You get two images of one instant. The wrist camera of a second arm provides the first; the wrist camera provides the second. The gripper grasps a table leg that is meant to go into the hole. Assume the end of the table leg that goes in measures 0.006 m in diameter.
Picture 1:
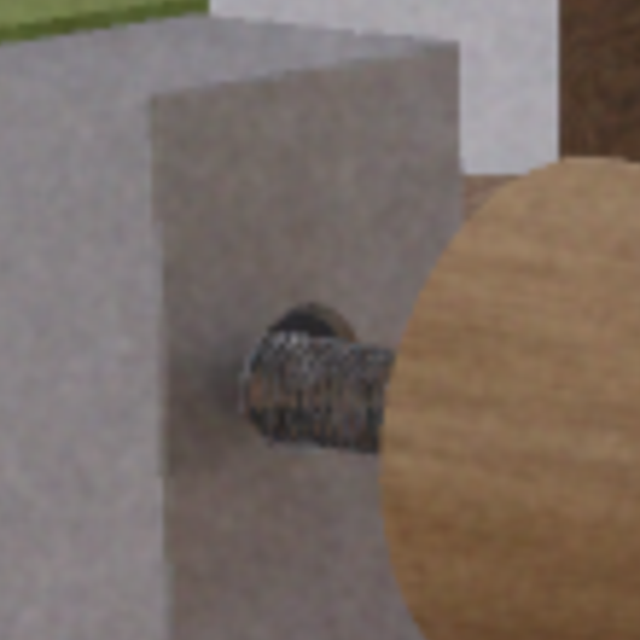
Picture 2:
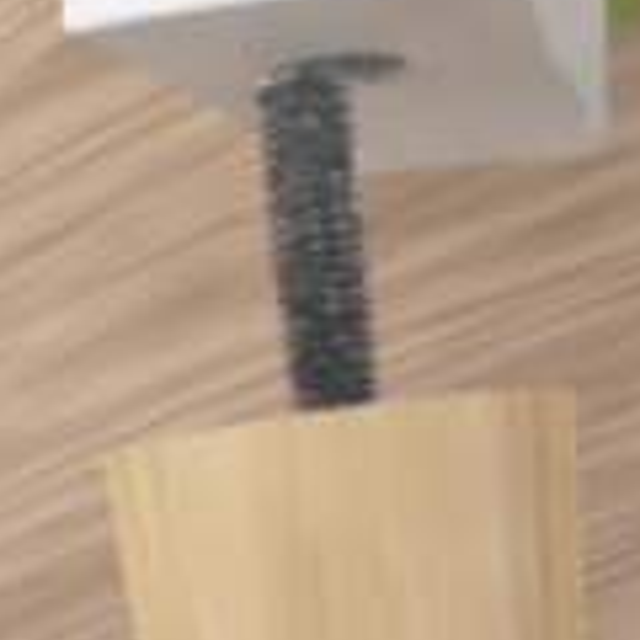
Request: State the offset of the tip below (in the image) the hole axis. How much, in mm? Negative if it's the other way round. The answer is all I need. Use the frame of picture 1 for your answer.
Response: 0.5
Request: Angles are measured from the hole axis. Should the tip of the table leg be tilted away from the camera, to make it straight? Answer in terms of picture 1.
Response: Yes
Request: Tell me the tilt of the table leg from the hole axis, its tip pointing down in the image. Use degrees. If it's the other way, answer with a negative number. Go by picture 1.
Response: 1
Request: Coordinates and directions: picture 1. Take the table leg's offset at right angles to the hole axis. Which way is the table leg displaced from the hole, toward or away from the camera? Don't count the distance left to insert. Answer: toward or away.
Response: toward
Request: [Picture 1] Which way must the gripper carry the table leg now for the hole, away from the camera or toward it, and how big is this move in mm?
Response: Away from the camera, 2.5 mm.
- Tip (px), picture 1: [274, 385]
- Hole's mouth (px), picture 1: [305, 381]
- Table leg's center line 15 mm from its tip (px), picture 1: [481, 417]
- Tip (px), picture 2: [302, 81]
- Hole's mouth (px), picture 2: [345, 71]
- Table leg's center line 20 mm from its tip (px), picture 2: [335, 409]
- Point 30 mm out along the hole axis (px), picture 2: [364, 571]
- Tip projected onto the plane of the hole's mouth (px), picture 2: [302, 76]
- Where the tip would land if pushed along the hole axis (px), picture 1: [270, 384]
